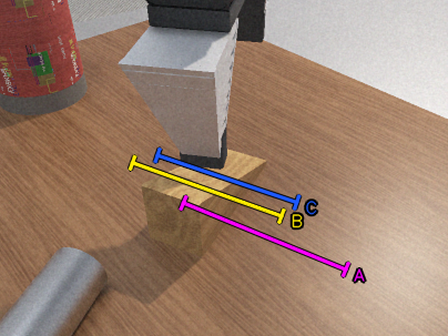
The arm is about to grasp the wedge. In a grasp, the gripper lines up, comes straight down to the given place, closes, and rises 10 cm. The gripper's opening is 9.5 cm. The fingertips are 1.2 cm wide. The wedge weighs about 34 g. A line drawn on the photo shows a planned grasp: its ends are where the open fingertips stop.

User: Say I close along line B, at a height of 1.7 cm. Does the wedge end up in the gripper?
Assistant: Yes
